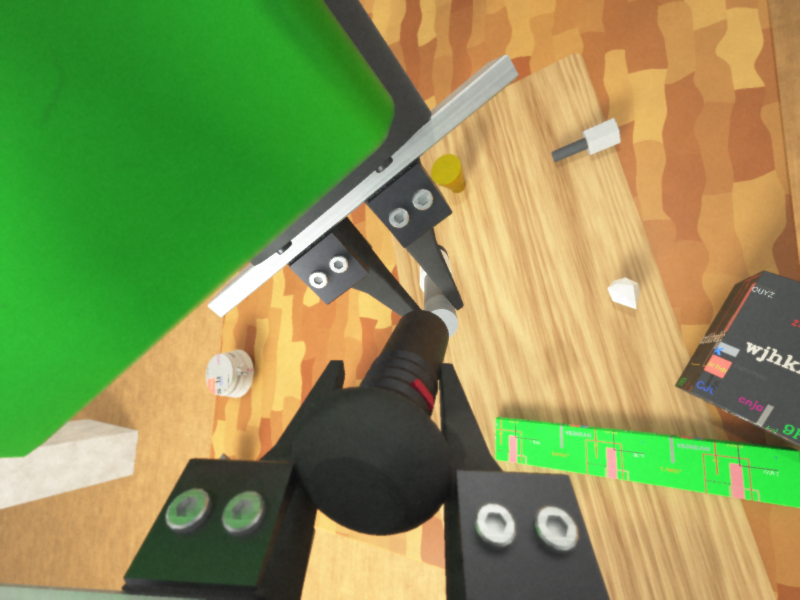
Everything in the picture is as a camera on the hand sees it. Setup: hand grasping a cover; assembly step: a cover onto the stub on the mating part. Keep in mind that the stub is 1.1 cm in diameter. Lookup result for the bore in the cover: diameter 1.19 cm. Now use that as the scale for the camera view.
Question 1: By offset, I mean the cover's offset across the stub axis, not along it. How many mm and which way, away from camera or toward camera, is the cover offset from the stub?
4.4 mm toward the camera.
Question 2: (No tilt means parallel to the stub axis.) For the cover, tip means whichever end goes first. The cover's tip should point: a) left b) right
a
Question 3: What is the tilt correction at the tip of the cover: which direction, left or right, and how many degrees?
Left, 11°
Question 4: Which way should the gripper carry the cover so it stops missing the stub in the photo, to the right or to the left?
It should carry it to the right.
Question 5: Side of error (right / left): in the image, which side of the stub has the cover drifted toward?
Left
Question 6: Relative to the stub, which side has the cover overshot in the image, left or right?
Left
